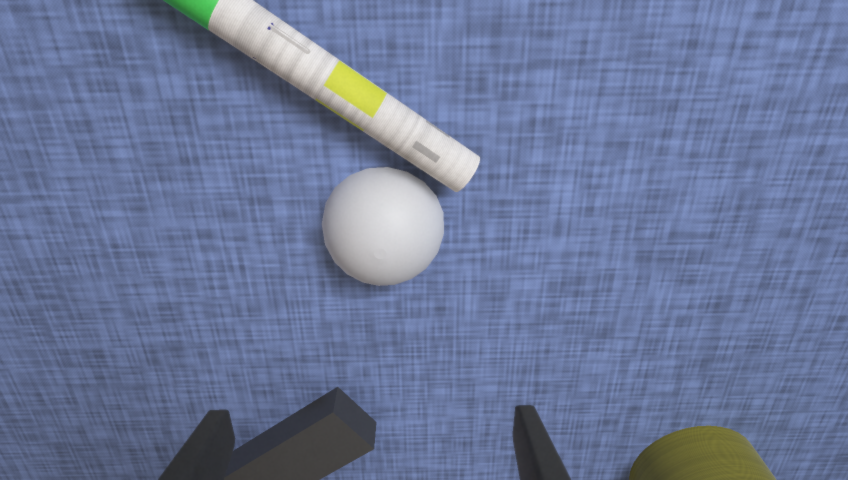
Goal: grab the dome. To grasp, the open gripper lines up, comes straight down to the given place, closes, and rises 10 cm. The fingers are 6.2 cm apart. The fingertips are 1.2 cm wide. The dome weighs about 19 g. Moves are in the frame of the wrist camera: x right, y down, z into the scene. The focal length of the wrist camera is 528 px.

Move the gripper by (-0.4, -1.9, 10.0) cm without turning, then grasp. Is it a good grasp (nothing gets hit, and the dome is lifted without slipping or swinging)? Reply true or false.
false
